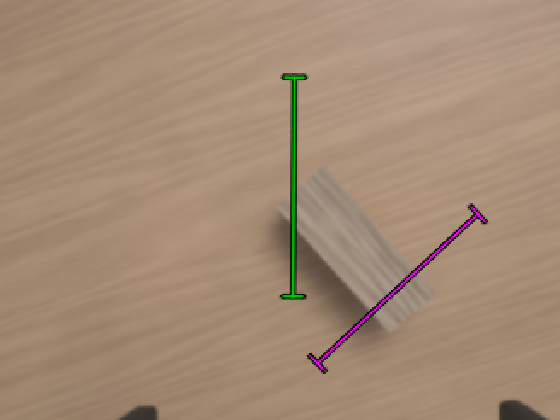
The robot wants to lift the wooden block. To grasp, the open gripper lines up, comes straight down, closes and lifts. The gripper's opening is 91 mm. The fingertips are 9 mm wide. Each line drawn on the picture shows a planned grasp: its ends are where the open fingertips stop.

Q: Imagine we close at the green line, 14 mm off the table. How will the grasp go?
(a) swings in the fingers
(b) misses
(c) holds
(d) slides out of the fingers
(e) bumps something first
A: d
